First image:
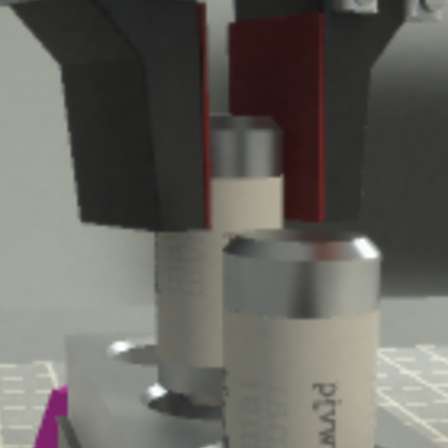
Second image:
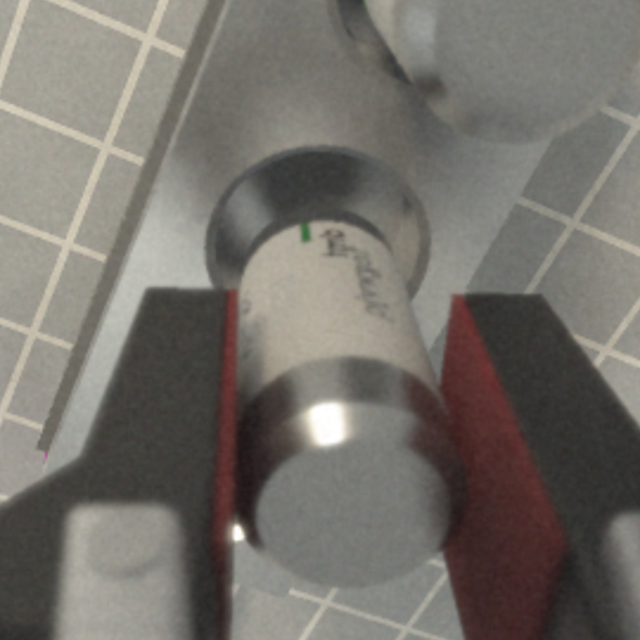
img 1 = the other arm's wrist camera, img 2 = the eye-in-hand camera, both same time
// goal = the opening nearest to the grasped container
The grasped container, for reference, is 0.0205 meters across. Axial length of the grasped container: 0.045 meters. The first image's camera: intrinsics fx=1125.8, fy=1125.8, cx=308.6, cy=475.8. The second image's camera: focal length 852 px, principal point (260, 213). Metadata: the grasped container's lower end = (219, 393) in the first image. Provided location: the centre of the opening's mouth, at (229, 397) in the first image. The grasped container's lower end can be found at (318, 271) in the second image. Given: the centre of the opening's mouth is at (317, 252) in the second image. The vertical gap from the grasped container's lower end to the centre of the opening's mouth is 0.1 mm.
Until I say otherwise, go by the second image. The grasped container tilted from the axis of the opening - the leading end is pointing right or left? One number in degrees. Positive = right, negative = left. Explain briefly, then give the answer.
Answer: Leading end at (318, 271)
30 mm back along its center line: (338, 409)
If it were straight, that would be at (338, 409)
The difference has a component of 0.0 px left
At about 9.95 px/mm, that's 0.0 / 9.95 = 0.0 mm
Its tail end leans asin(0.0 / 30) = 0° that way
So: 0
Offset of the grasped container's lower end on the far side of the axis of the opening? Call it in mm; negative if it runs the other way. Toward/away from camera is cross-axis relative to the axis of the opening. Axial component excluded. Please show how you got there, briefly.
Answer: The second image: leading end at (318, 271), opening at (317, 252)
The first image: leading end at (219, 393), opening at (229, 397)
Let g be the gap along the axis, d the offset away from the second image's camera, and s the offset to the right in the second image
s ≈ -0.3 mm
In the second image it looks 2.5 mm out along the axis: 0.45 g + 0.89 d = 2.5
In the first image it looks 0.7 mm out along the axis: 0.97 g + 0.17 d - 0.18 s = 0.7
Solving: g = 0.2 mm, d = 2.7 mm
So: +2.7
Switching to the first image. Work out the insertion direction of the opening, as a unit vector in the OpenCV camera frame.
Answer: [-0.02, 0.95, 0.31]
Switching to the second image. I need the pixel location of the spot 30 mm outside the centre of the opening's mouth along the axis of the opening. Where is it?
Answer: (337, 386)
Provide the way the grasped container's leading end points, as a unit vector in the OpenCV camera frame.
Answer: [-0.01, -0.40, 0.92]
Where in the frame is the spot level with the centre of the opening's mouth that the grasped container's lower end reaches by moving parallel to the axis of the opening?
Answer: (317, 270)
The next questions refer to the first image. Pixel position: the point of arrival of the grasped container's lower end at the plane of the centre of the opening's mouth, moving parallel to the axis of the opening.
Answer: (219, 393)
